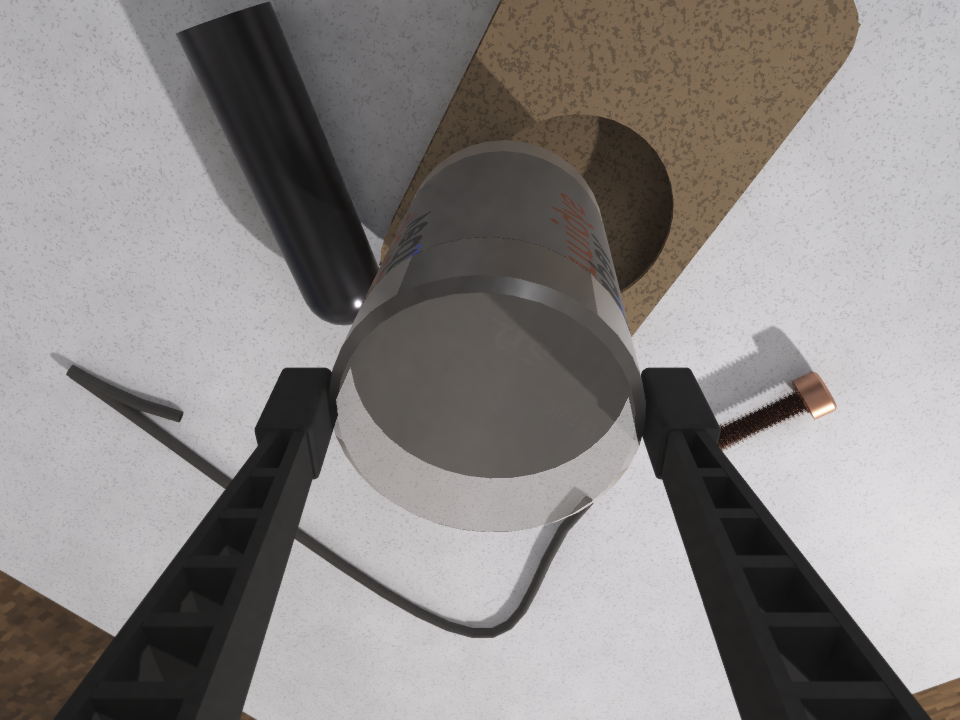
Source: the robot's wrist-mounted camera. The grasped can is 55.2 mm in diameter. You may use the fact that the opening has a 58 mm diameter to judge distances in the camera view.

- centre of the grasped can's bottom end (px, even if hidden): (504, 237)
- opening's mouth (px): (571, 219)
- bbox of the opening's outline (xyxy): [471, 115, 673, 308]
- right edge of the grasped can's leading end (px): (594, 224)
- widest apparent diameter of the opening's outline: 205 px
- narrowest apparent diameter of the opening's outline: 190 px
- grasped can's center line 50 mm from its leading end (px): (495, 321)
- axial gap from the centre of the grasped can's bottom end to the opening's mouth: 5.5 mm
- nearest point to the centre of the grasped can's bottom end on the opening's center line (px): (573, 225)
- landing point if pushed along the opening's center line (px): (504, 230)
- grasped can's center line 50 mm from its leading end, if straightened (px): (505, 321)

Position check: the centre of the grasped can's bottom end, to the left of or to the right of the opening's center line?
left

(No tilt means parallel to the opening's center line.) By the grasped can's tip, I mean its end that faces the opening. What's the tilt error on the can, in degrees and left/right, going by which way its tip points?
2.5° right

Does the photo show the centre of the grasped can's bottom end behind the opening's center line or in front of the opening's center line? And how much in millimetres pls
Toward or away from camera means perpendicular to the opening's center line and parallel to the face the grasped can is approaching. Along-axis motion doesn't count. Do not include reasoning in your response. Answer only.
behind, 0.3 mm
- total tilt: 2.5 degrees
